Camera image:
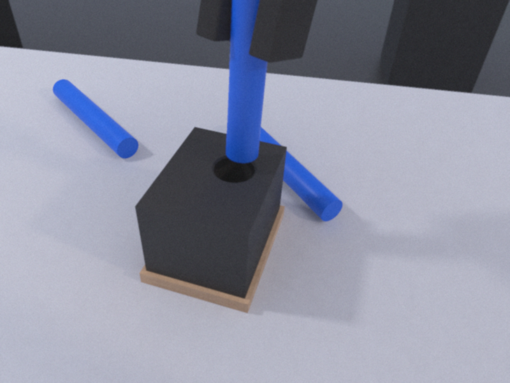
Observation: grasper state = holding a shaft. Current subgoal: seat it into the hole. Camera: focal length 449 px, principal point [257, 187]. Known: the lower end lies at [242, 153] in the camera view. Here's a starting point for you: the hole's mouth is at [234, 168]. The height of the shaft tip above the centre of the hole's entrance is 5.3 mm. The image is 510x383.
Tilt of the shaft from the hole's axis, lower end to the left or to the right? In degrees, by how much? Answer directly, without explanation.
2° left
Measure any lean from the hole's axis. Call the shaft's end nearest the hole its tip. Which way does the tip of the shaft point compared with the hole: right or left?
Left
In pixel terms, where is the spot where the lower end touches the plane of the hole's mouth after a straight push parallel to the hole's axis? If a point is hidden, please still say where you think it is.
[241, 162]
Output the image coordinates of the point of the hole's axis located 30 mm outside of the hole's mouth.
[235, 110]
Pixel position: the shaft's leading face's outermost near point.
[241, 162]
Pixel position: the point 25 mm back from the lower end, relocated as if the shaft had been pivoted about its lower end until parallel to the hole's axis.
[243, 104]
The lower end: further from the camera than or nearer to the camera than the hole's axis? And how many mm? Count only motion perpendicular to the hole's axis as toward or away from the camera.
4.4 mm further
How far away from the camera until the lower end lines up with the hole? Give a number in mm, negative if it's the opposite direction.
-4.4
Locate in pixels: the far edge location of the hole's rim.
[234, 155]
